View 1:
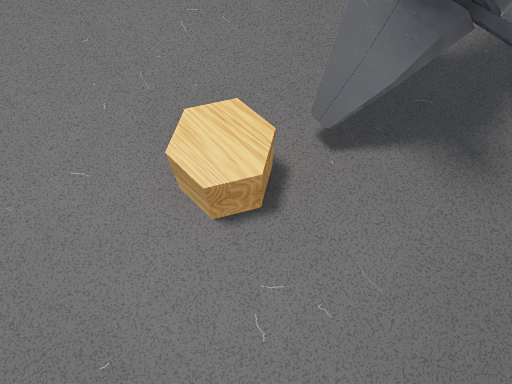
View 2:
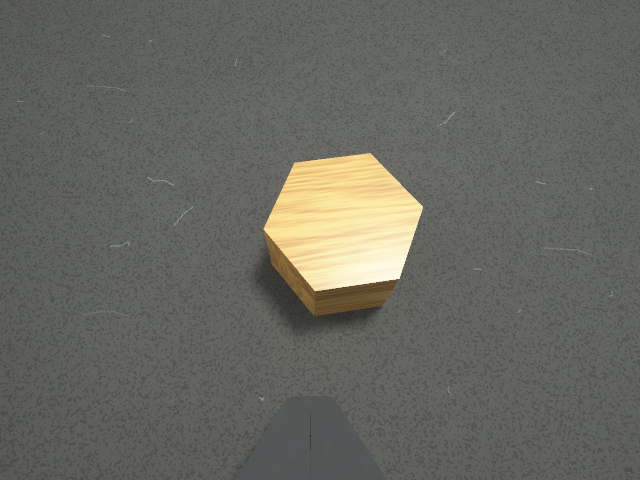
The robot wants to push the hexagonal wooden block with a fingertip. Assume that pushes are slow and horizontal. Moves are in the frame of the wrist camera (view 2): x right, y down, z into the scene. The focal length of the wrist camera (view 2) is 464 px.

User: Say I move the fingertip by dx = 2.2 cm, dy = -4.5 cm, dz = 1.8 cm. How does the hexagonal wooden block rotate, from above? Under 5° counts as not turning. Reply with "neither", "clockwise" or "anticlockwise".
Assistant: anticlockwise

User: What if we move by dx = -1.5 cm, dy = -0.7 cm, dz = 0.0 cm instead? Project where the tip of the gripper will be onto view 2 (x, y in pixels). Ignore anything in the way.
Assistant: (268, 382)

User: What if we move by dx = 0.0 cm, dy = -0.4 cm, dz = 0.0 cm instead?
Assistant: (310, 389)

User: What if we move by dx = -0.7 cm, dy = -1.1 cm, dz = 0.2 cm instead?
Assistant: (291, 370)

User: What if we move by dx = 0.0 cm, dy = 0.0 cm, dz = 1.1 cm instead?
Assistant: (310, 391)
